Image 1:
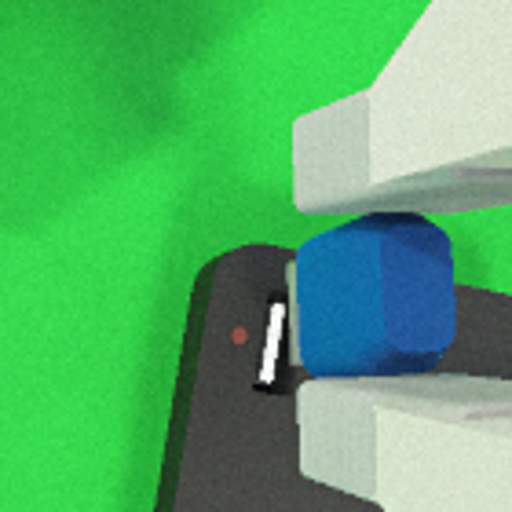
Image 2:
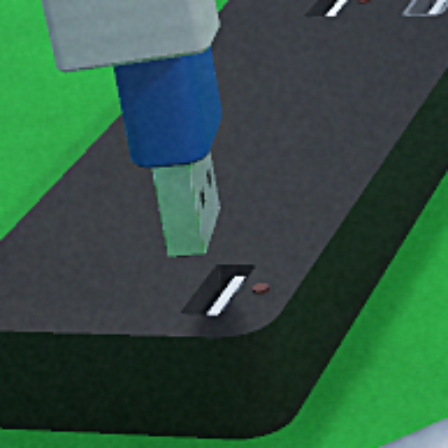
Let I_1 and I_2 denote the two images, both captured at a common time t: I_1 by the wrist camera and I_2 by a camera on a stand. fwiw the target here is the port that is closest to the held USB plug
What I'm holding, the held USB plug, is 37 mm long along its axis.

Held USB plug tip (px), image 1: [307, 314]
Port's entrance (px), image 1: [281, 343]
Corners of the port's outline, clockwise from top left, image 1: [269, 288], [310, 296], [293, 398], [252, 391]
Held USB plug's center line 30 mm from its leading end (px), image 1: [391, 294]
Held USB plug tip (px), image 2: [194, 233]
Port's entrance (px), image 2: [218, 289]
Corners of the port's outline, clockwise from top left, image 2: [216, 264], [256, 265], [220, 314], [179, 313]
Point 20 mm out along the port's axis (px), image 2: [191, 135]
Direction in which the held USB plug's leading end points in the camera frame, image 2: [0.15, 0.92, 0.35]
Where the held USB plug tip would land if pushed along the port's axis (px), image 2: [206, 302]
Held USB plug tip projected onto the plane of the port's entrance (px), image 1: [287, 317]
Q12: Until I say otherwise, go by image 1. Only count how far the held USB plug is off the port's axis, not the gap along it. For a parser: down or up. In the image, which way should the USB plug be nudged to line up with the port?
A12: down
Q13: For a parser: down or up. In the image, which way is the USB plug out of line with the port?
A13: up
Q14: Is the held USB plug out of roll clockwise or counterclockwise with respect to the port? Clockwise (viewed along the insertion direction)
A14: Counterclockwise
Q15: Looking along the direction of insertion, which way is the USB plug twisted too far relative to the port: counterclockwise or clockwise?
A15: counterclockwise
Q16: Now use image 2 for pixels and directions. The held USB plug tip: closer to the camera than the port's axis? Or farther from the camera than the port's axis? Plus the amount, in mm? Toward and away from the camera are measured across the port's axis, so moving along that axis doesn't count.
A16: Closer, 3 mm
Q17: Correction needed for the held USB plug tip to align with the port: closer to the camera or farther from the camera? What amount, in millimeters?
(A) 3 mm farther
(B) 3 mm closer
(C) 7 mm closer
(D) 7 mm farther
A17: A
